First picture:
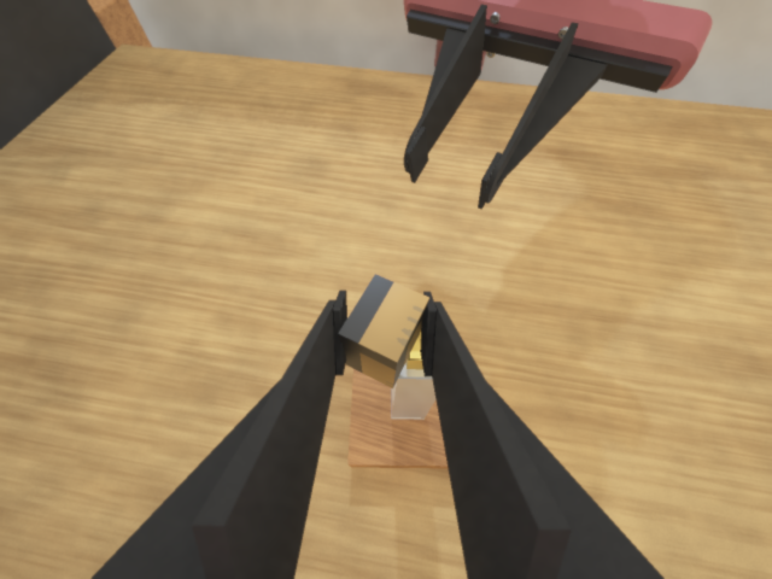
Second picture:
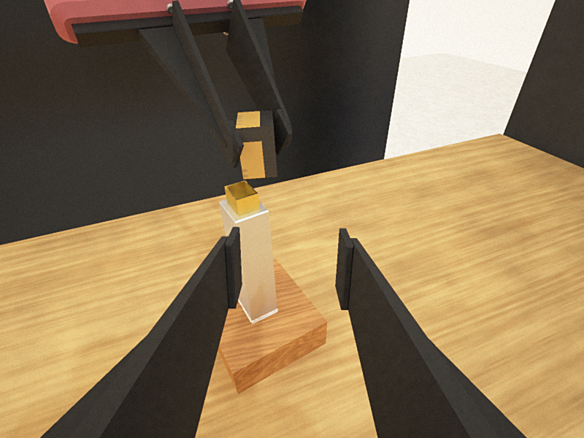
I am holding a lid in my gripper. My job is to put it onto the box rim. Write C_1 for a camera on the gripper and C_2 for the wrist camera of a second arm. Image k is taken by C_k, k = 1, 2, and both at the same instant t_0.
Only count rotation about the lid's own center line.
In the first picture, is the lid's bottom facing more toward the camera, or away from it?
away
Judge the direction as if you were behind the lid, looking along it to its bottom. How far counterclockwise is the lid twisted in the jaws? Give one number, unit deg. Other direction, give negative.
-26
